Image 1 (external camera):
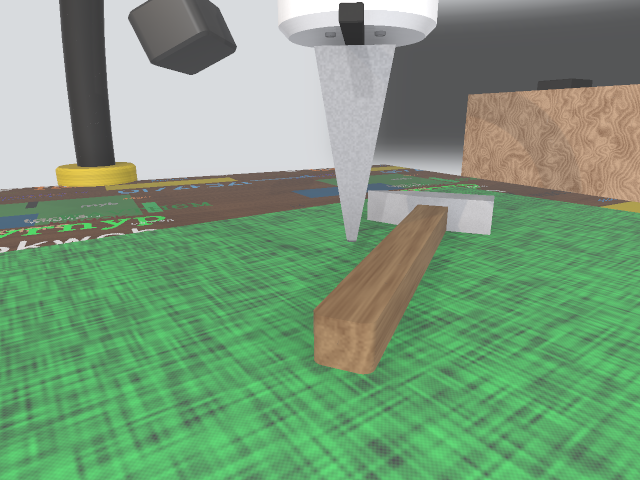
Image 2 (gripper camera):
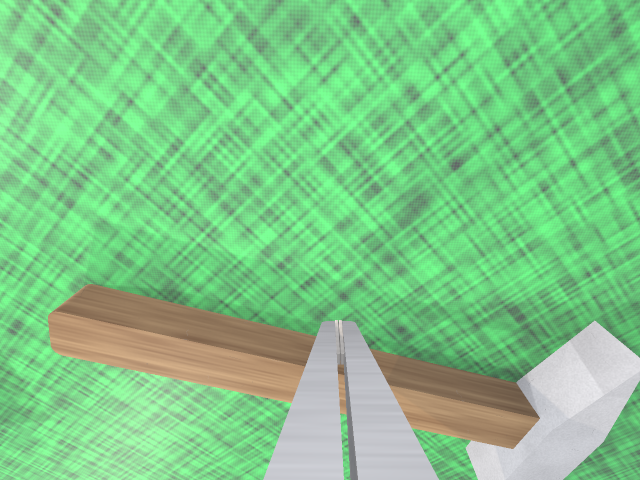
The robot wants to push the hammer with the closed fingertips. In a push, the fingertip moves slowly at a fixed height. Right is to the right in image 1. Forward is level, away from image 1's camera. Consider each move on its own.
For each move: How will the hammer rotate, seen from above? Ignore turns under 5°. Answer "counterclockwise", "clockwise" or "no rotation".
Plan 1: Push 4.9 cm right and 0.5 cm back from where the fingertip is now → counterclockwise
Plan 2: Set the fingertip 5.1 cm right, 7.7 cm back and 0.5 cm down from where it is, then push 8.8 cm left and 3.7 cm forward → clockwise
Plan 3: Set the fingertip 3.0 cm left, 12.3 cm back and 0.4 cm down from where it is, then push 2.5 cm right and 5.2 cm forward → no rotation
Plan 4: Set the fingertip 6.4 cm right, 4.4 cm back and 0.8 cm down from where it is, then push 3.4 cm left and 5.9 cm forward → clockwise
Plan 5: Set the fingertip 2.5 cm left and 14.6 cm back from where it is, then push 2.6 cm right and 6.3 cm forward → no rotation
